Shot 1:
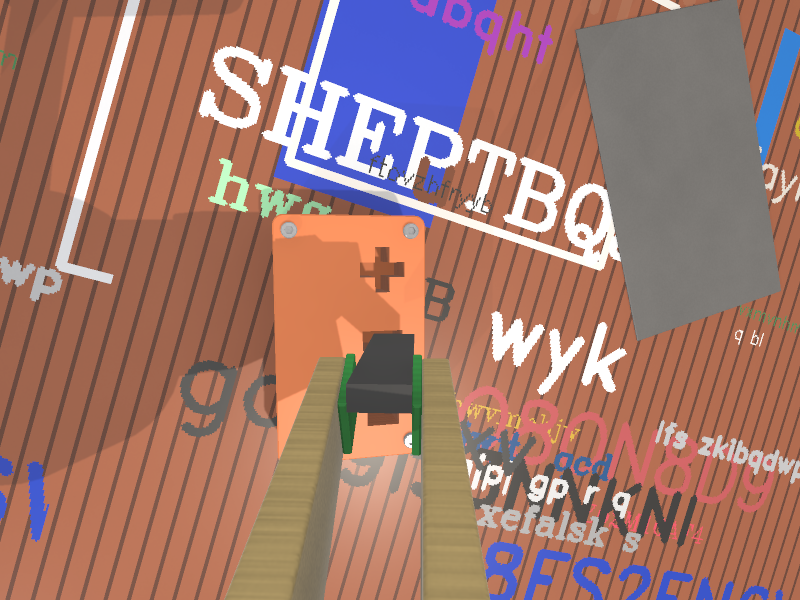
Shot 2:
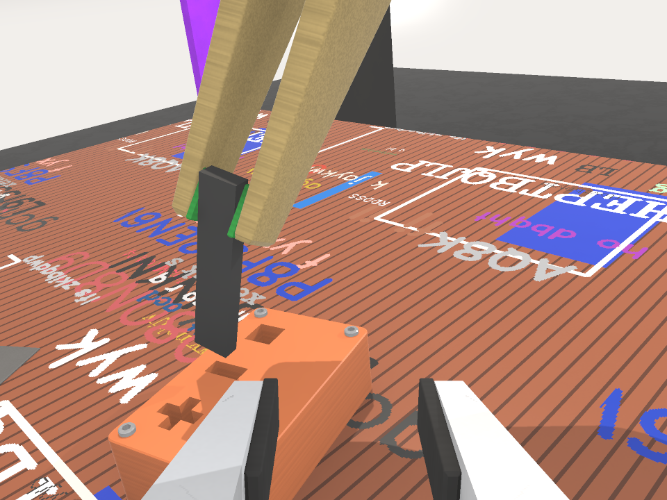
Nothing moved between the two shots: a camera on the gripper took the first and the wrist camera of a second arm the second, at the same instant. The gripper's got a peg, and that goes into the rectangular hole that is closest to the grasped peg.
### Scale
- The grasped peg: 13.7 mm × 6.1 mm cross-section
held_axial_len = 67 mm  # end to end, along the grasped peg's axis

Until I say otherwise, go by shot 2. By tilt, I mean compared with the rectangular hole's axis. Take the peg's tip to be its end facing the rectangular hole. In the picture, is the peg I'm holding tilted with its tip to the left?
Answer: Yes
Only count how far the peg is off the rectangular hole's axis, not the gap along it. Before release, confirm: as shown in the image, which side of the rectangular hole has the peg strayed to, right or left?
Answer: Left
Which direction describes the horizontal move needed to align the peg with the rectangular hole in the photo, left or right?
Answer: Right
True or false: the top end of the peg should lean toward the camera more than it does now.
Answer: False
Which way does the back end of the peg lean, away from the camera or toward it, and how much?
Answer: Toward the camera, 11 degrees.
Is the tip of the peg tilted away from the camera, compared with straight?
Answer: Yes
